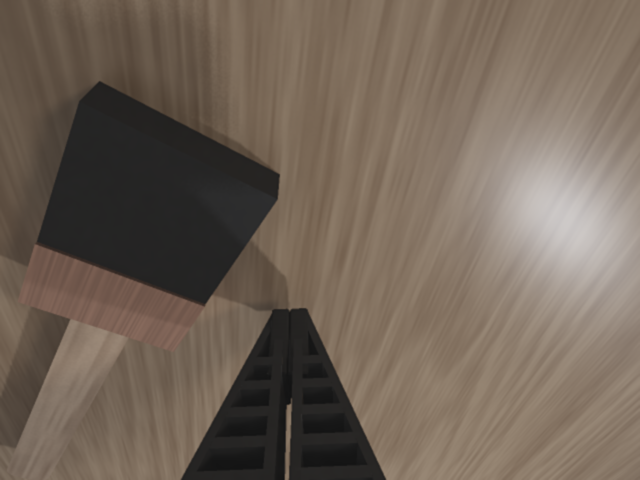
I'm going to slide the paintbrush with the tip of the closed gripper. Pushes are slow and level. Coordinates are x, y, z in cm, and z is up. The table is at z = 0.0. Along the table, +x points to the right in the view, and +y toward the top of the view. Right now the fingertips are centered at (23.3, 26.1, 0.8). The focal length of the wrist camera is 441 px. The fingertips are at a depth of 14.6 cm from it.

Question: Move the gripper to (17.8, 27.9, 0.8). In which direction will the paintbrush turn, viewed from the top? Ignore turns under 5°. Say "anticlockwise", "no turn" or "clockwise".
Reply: anticlockwise

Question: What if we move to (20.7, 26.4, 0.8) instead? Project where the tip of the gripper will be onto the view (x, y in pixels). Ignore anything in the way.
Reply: (213, 320)

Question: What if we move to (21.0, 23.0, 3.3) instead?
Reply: (225, 445)

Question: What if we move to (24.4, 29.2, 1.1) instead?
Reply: (325, 259)

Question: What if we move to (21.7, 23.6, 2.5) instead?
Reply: (247, 412)
